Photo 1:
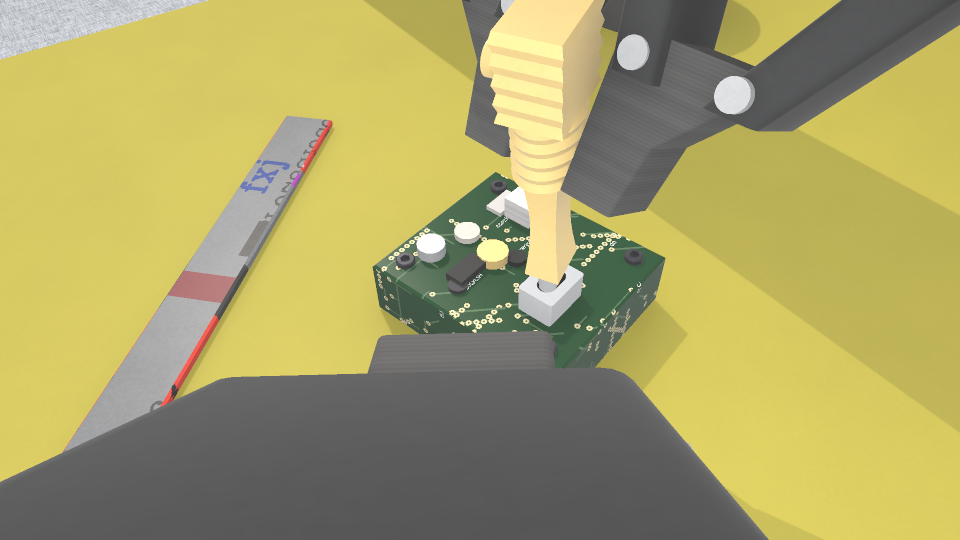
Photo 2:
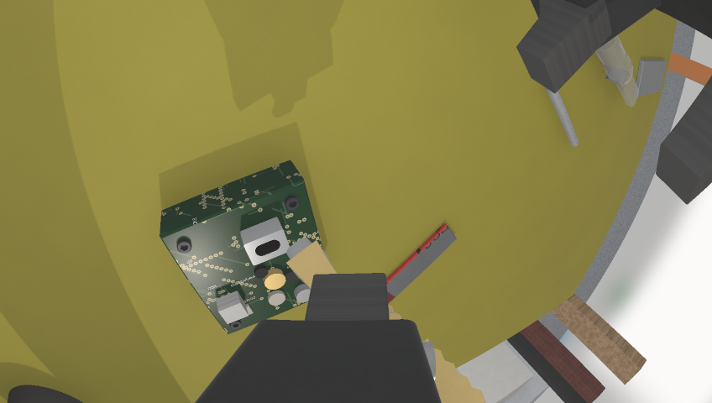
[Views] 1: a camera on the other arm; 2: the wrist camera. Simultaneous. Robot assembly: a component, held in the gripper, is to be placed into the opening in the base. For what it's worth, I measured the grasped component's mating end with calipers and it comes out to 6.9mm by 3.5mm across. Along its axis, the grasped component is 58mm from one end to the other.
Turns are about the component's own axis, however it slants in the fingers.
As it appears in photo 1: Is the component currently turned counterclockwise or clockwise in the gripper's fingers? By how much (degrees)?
18° counterclockwise
